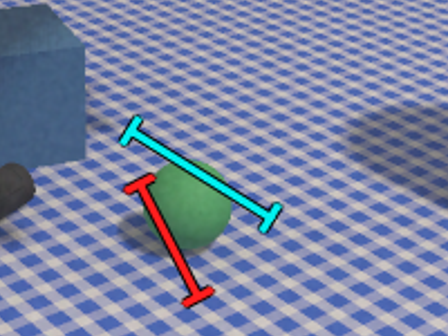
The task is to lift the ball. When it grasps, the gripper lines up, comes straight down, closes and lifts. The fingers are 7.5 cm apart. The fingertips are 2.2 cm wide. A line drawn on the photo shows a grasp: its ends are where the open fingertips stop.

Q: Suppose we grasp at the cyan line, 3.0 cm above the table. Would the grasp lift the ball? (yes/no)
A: no
